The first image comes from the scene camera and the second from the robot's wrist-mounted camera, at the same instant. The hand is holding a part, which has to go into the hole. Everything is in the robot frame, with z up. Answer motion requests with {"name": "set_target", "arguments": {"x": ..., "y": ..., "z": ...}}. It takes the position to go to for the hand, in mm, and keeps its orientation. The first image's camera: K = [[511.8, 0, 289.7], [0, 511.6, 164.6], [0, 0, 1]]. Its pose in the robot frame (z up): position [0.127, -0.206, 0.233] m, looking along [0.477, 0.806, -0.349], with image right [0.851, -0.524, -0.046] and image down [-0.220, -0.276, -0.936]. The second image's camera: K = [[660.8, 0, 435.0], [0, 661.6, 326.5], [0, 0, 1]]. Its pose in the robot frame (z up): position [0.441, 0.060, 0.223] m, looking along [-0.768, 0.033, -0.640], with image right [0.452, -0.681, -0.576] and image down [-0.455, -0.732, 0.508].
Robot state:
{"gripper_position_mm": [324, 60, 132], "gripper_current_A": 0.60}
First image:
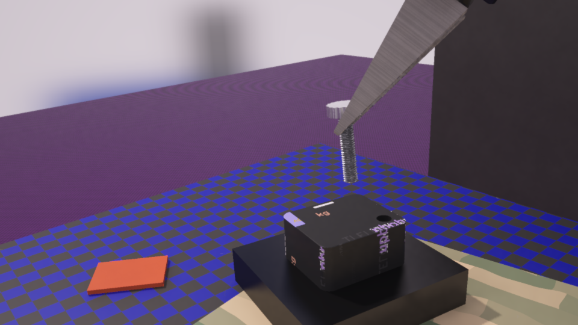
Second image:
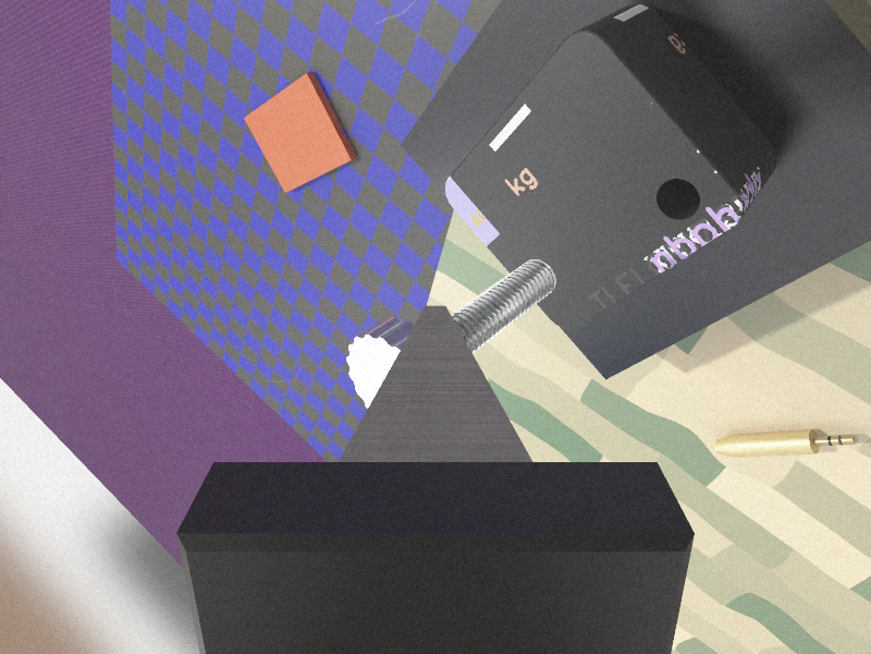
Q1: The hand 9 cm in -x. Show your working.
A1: Now at [324, 60, 132]
Move by [-90, 0, 0]
x: 324 - 90 = 234
y: 60 + 0 = 60
z: 132 + 0 = 132
=> {"name": "set_target", "arguments": {"x": 234, "y": 60, "z": 132}}

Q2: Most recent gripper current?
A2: 0.60 A
